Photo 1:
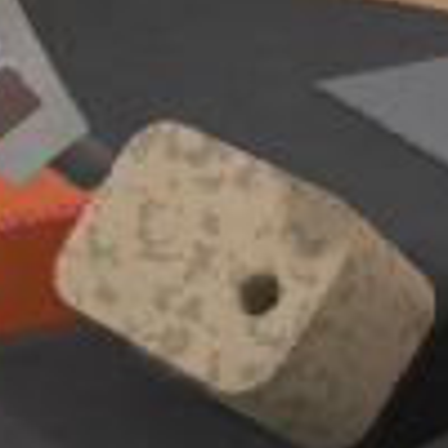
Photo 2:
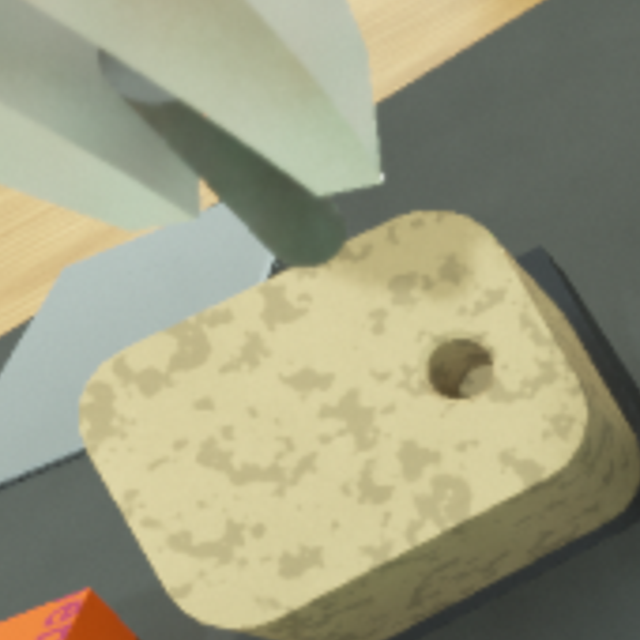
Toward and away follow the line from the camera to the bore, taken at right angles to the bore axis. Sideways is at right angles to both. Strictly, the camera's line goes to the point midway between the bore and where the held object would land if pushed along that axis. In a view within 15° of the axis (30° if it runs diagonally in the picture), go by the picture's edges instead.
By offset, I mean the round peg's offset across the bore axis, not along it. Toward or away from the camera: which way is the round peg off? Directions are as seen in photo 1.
Toward the camera
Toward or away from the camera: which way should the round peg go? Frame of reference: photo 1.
Away from the camera
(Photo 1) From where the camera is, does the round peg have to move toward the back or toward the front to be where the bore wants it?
back
